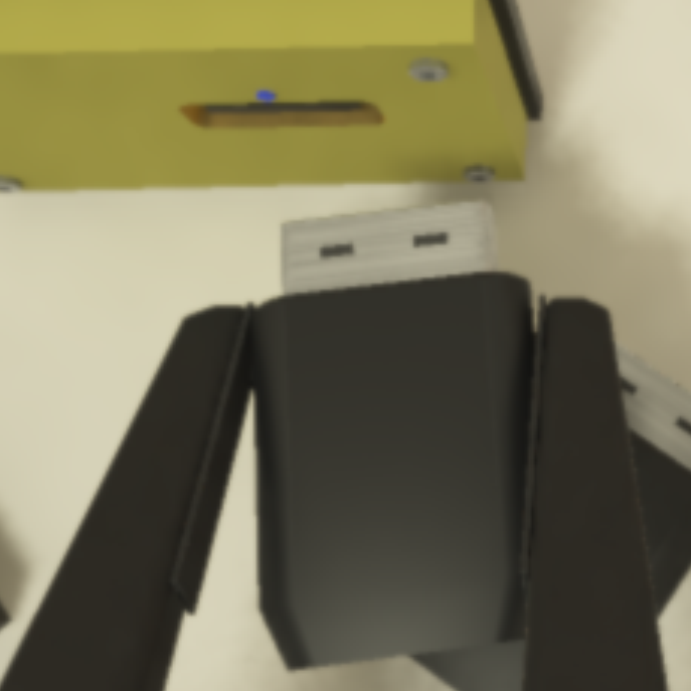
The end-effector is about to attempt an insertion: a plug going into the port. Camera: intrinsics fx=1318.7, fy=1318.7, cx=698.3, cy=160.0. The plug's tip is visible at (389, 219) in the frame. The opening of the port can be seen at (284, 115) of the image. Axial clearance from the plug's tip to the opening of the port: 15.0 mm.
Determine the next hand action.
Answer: Swing the plug's tail end 5° left and 2° farther from the camera, pivoting on its tip. Shift the plug 12 mm left and 11 mm farther from the camera. Then slide it straight in.
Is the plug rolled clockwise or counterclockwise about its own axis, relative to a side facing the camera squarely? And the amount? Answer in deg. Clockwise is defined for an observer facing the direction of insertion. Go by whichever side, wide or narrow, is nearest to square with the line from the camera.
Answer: 10° counterclockwise
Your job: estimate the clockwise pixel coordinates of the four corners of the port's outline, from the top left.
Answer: (172, 104), (373, 100), (389, 125), (198, 129)
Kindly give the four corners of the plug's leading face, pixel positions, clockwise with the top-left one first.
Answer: (275, 222), (487, 197), (496, 217), (295, 241)
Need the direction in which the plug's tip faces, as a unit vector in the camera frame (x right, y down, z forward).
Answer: [-0.13, -0.94, 0.31]
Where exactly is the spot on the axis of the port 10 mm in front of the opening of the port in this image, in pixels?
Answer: (278, 197)
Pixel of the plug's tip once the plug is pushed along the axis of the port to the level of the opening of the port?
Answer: (395, 89)
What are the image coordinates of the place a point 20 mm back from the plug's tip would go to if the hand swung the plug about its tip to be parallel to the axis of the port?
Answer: (380, 407)
